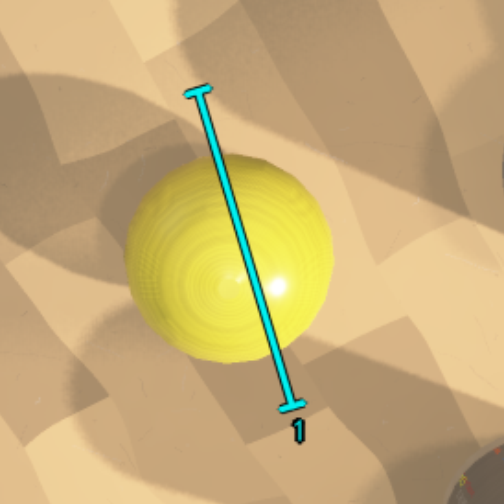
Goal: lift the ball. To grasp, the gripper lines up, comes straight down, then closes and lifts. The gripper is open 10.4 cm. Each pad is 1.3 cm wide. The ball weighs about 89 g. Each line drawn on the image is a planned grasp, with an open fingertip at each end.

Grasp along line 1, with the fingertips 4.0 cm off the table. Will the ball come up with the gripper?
Yes.
